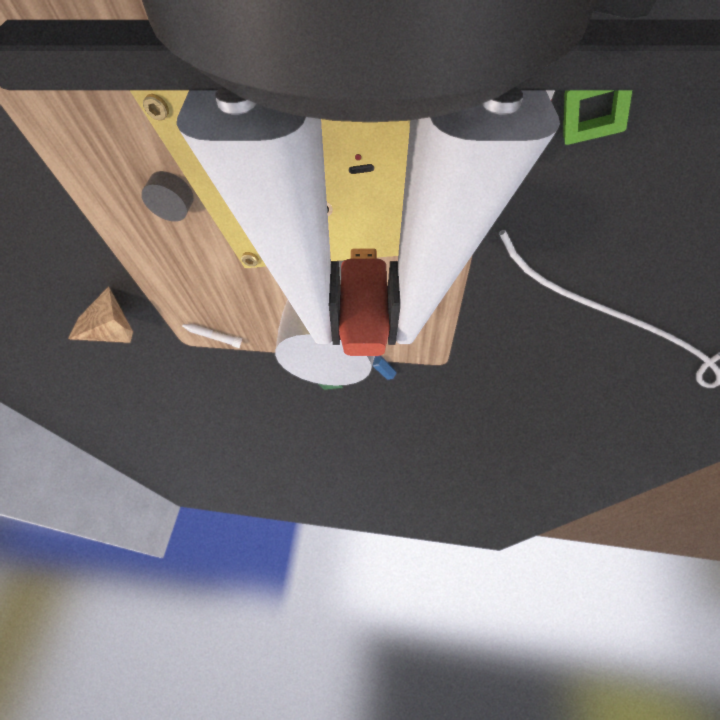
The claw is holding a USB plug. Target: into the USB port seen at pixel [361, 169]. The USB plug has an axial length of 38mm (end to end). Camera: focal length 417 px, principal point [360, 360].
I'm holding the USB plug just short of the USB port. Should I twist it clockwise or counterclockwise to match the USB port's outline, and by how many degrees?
Counterclockwise, 13 degrees.
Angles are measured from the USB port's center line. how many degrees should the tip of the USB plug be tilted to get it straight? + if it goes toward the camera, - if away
+2°
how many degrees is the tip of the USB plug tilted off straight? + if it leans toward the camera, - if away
-2°
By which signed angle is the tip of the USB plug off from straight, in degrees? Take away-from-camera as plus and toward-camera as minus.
+2°
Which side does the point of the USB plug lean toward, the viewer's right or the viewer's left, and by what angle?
The viewer's left, 7°
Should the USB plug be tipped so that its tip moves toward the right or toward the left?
Its tip should move toward the right.
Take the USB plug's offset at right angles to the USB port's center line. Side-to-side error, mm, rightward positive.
5.5 mm
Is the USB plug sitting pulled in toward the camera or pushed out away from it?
Pushed out away from the camera, 12.4 mm.
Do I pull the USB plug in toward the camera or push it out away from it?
Pull it in toward the camera, 12.4 mm.
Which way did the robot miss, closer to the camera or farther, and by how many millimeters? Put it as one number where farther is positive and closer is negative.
+12.4 mm
